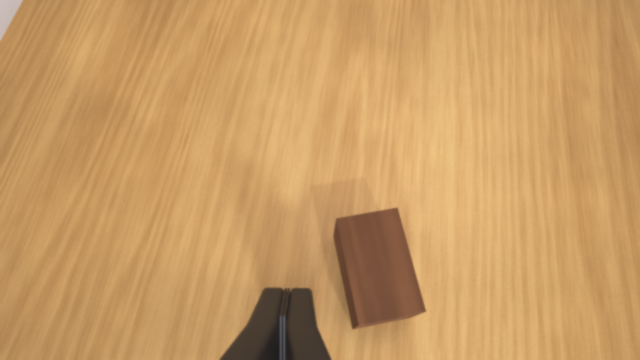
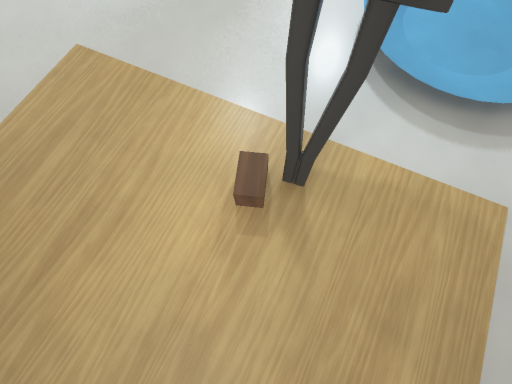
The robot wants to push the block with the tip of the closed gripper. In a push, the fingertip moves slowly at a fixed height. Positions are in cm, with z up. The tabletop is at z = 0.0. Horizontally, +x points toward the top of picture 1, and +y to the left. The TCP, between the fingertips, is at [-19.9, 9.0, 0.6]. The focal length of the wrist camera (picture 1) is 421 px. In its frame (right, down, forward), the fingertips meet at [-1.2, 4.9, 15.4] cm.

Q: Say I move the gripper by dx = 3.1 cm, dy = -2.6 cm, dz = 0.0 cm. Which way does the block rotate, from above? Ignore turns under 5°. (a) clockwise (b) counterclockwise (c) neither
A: a
